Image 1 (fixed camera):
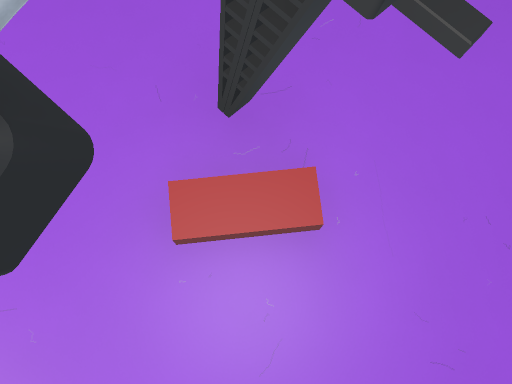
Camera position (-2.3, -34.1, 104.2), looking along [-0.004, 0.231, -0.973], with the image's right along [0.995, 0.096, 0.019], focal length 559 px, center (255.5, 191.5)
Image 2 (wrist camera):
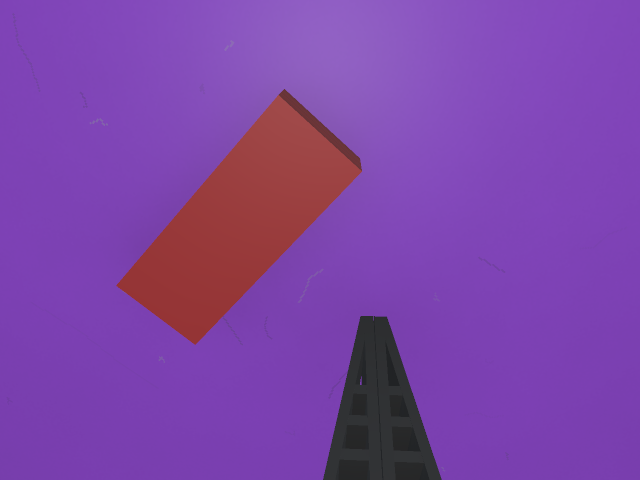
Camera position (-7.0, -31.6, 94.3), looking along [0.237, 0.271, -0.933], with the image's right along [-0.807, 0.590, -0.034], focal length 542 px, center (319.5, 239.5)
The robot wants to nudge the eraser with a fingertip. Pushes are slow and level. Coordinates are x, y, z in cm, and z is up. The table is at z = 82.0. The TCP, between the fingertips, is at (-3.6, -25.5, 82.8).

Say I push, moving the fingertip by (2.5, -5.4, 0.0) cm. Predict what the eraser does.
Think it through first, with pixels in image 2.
The push goes from (371, 334) to (147, 218).
In image 2, it goes mostly left.
The center of mass is at (238, 221).
The push's line passes below the center of mass.
Pushing left, below the center of mass, turns it clockwise.
Answer: It slides, and turns clockwise by about 50° (seen from above).

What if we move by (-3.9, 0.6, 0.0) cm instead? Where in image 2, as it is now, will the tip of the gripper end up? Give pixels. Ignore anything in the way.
(526, 268)
